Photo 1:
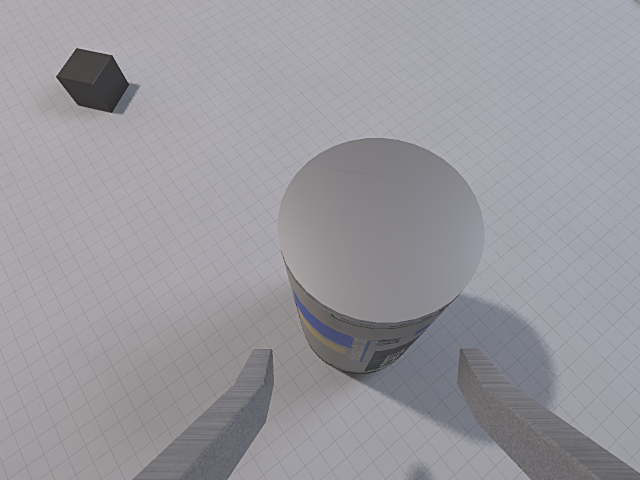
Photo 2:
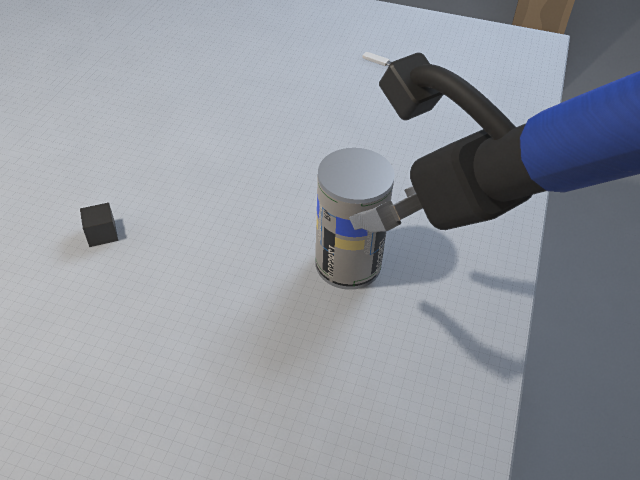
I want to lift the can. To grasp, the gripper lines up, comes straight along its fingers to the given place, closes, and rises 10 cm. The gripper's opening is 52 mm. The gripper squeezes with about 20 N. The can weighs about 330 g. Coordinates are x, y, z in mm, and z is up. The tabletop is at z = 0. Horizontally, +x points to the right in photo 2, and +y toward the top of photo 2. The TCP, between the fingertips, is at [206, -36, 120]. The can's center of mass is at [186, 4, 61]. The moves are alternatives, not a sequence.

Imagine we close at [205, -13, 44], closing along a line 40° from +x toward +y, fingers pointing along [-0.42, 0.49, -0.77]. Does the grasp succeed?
No

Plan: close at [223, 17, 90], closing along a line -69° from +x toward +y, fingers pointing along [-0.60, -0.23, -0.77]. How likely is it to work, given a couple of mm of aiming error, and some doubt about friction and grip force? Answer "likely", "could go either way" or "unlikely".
unlikely

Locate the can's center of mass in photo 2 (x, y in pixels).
[351, 221]
